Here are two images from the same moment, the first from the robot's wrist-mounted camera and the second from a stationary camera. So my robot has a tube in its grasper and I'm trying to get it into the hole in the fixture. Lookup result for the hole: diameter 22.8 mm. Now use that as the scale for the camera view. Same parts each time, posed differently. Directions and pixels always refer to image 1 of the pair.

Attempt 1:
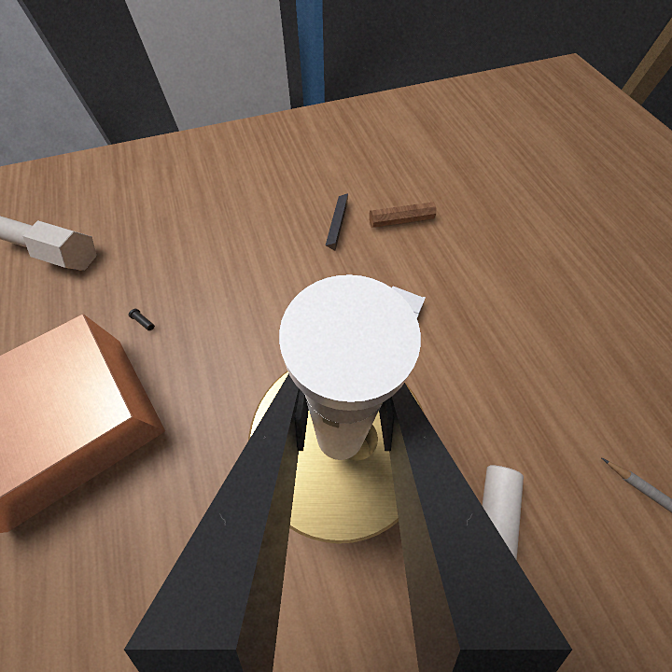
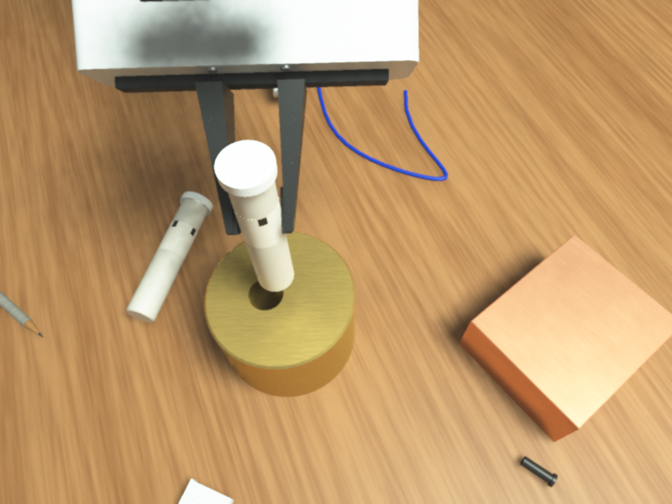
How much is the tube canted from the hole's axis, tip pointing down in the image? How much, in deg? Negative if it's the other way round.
0

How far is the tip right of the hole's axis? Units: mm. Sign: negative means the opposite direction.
-9.1

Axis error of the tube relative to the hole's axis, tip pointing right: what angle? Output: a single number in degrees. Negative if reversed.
0

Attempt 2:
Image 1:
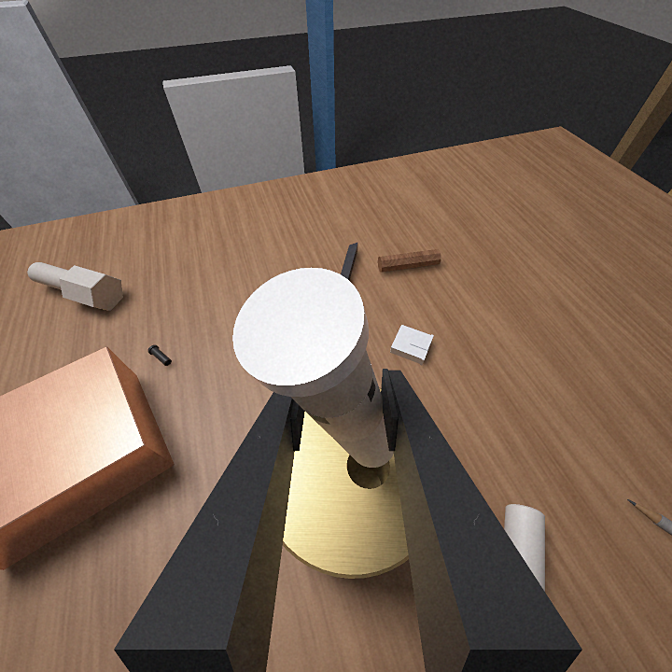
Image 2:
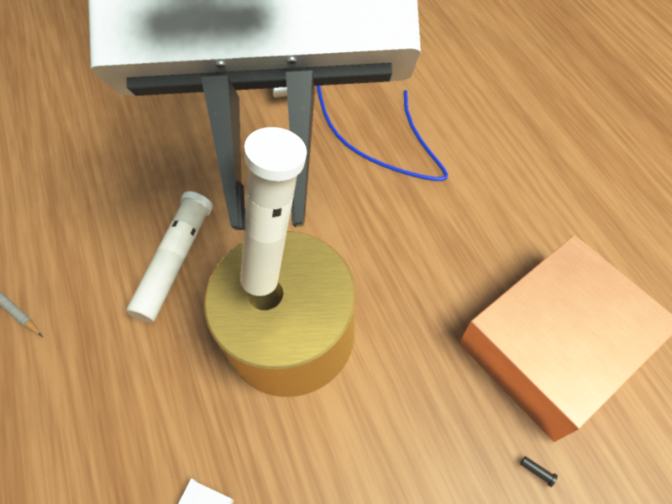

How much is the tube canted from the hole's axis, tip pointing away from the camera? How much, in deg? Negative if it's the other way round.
+9

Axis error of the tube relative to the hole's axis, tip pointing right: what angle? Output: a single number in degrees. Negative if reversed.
+10

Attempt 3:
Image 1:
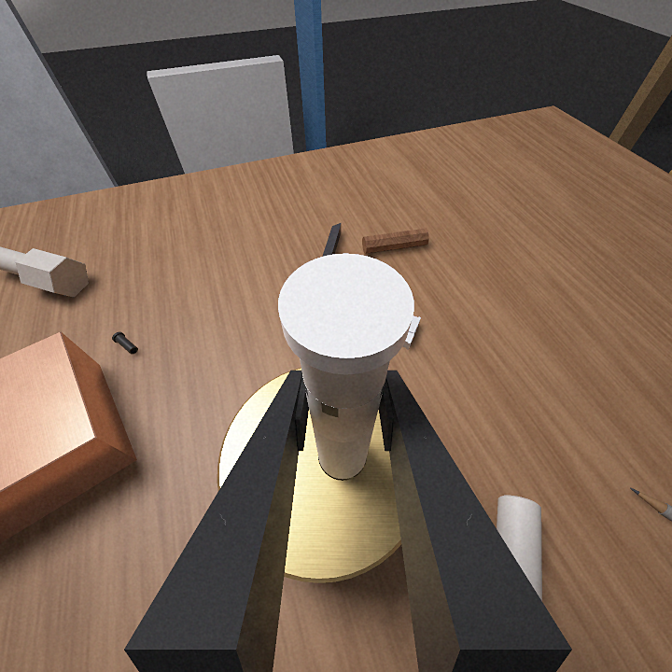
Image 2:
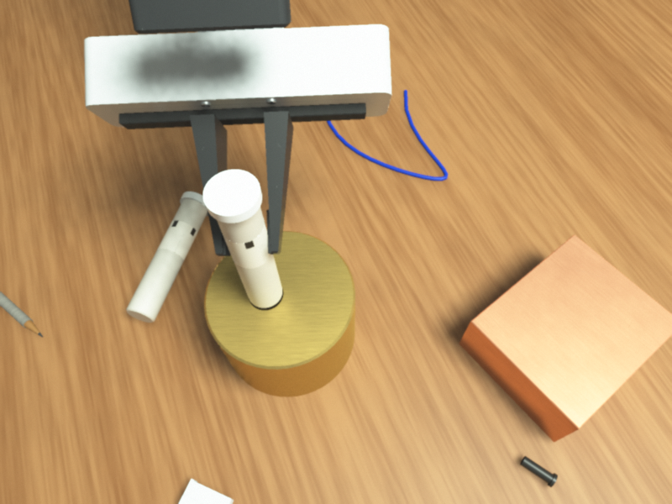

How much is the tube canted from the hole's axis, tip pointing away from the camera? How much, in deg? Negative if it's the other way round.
+1

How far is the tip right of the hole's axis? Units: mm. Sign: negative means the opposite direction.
0.0

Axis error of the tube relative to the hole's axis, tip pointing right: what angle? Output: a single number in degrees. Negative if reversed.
0

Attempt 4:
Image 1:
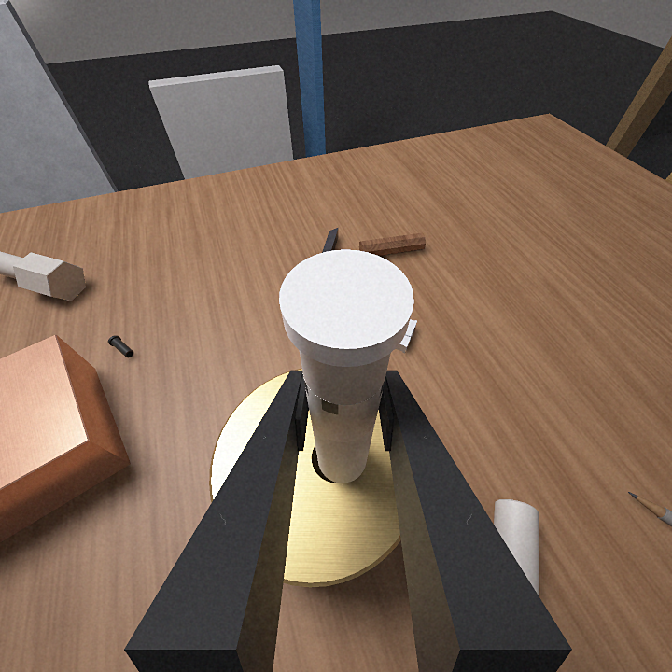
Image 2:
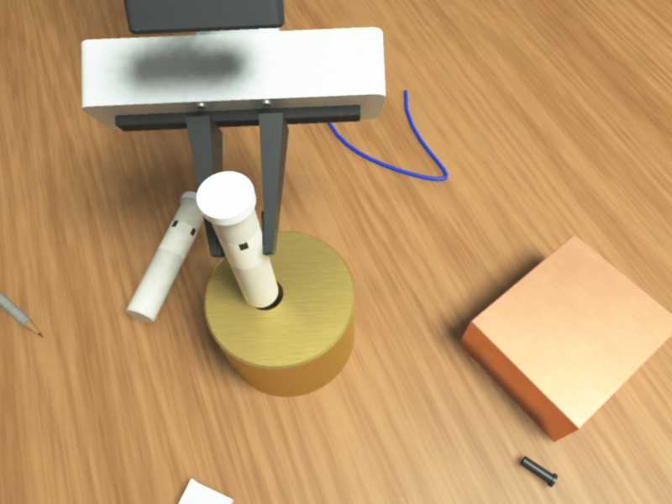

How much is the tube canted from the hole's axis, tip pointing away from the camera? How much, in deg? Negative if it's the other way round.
0

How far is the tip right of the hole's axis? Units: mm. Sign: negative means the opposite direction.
+2.8

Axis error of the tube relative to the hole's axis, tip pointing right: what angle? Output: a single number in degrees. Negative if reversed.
0

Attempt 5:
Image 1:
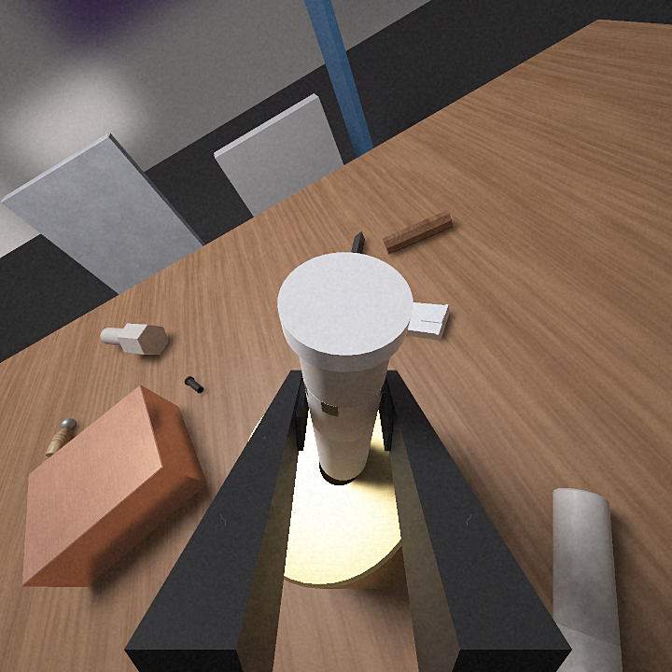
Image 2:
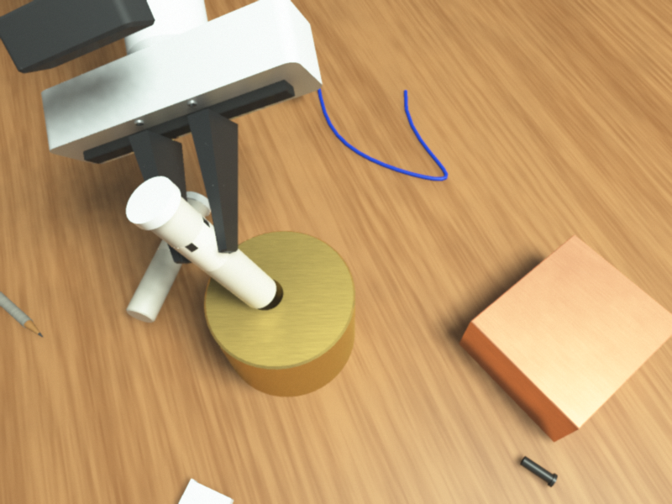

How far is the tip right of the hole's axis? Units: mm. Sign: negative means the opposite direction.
+2.4

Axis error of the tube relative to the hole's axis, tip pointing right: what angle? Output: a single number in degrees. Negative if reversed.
-21
